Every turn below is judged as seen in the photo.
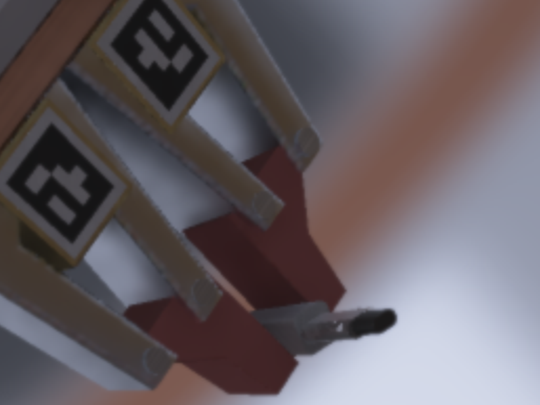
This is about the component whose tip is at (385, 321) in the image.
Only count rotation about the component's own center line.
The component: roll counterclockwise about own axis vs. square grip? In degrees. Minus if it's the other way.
-22.7
